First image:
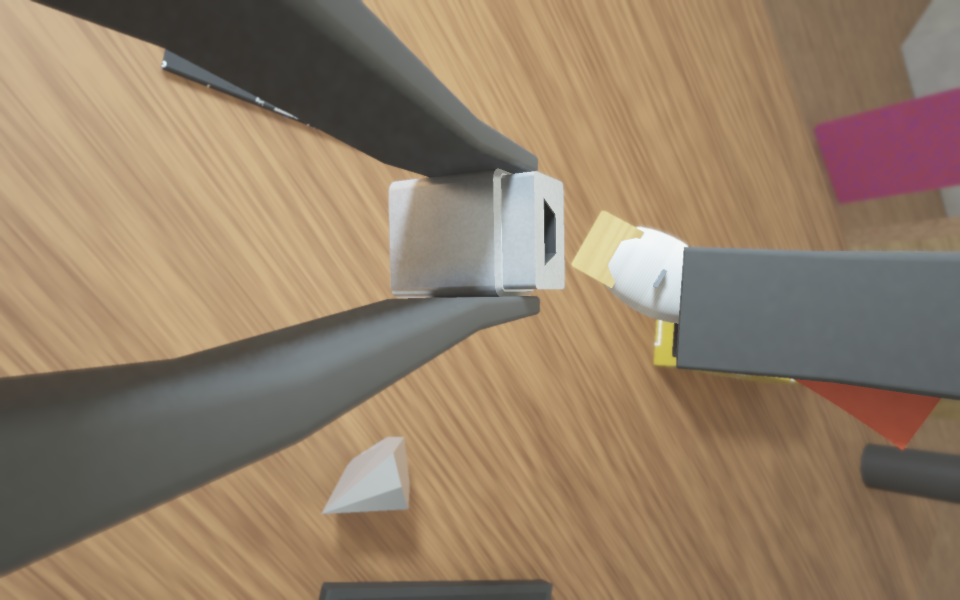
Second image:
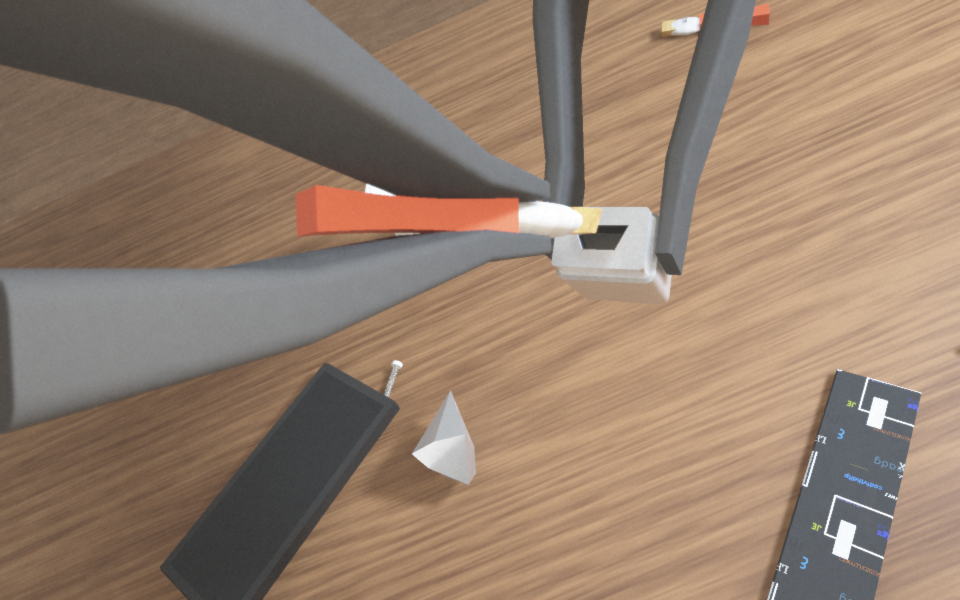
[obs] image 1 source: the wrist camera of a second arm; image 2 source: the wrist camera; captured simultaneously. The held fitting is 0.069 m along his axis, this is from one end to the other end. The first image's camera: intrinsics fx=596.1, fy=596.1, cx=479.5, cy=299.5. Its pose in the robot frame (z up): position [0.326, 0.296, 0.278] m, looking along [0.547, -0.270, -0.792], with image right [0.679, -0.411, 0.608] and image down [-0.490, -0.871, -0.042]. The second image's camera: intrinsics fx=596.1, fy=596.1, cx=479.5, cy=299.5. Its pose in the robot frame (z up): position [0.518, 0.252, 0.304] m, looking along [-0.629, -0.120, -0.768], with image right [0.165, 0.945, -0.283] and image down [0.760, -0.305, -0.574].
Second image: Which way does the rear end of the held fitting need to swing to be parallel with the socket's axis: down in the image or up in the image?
up
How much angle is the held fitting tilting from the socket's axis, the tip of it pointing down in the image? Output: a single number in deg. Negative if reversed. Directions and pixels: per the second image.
-9
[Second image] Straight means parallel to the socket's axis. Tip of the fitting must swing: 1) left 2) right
1
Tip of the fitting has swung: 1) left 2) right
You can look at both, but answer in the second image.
2
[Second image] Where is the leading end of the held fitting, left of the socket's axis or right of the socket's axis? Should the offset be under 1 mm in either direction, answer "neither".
left
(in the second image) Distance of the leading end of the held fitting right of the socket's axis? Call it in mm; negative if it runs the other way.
-1.5
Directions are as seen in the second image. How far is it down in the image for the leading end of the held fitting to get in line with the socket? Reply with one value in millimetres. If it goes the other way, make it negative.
1.3
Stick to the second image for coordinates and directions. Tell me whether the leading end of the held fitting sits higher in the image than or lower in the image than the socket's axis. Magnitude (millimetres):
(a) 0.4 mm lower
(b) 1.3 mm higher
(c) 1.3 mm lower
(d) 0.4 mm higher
b
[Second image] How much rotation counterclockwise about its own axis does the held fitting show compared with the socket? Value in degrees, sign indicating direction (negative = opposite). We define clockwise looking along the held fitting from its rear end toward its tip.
0
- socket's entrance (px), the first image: (550, 232)
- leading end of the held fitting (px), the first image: (587, 237)
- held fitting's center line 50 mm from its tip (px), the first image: (815, 362)
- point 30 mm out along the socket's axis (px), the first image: (696, 223)
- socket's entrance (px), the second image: (599, 237)
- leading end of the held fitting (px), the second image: (585, 222)
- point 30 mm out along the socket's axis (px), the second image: (566, 195)
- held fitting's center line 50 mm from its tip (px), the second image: (401, 215)
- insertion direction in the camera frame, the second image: [0.41, 0.21, 0.89]
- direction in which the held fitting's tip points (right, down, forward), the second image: [0.84, -0.04, 0.55]
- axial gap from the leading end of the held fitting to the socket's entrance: 8.7 mm
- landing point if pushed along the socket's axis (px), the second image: (593, 233)
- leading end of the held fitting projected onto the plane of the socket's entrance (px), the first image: (548, 240)
